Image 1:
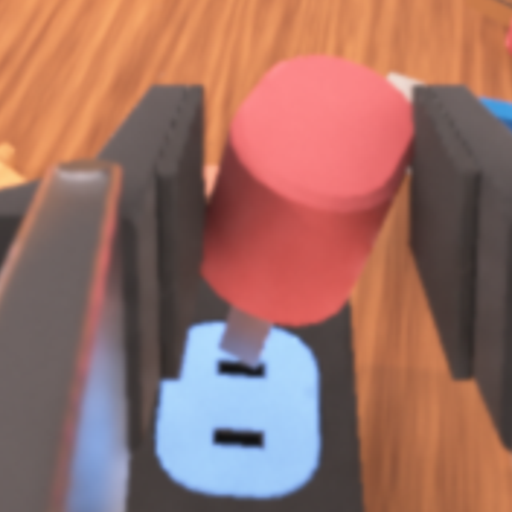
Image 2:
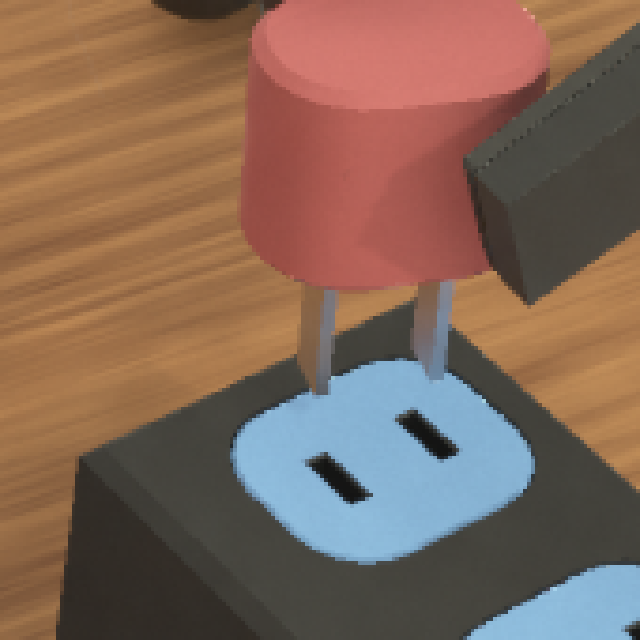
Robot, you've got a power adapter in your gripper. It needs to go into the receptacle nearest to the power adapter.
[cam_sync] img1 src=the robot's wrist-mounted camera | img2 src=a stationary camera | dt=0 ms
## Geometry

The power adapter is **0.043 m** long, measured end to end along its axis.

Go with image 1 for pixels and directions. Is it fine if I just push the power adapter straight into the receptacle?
No. Swing the power adapter's back end 7.3° left, pivoting on its tip. Roll it 22.9° counterclockwise, as seen from its back end. Move the power adapter 0.0037 m to the near side. Then guide it straight in.

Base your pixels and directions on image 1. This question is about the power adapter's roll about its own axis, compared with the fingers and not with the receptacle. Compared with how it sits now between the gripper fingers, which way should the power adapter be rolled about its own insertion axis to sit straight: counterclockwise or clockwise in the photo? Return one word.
counterclockwise

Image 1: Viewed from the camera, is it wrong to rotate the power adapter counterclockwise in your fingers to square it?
No
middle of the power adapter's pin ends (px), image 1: [255, 326]
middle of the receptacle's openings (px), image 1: [240, 402]
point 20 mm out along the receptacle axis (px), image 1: [254, 317]
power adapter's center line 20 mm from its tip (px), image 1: [288, 238]
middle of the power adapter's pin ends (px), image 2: [370, 373]
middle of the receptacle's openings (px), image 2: [382, 456]
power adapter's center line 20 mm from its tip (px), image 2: [384, 218]
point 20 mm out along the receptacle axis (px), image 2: [408, 322]
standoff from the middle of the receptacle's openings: 0.0137 m
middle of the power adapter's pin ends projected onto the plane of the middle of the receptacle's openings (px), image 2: [353, 464]
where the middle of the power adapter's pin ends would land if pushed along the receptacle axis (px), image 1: [245, 383]
